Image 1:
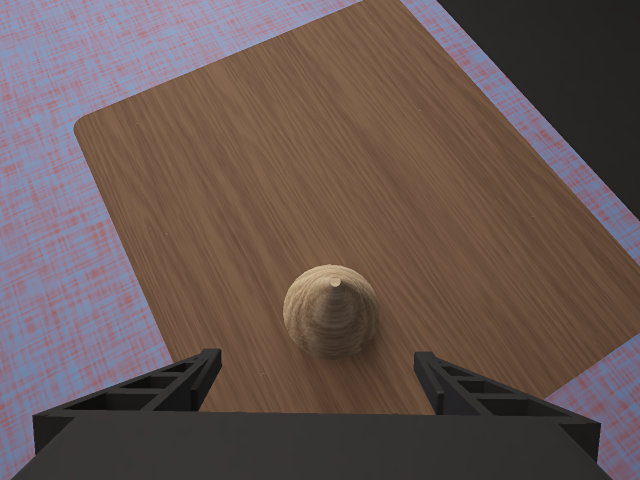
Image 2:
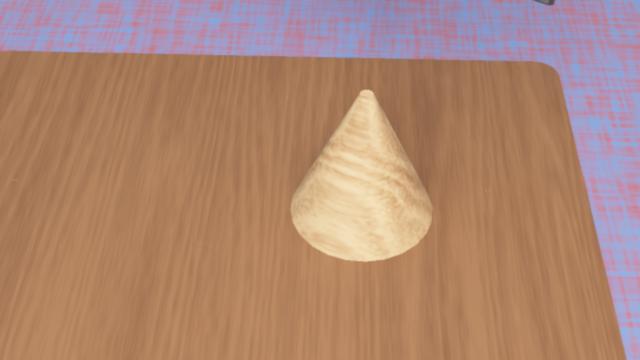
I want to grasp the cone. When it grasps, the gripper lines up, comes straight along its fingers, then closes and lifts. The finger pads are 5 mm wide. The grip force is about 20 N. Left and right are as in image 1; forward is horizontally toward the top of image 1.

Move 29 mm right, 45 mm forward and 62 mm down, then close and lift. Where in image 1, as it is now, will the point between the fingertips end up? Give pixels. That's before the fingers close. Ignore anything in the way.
(370, 291)

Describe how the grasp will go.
It's held firmly, and lifts cleanly.
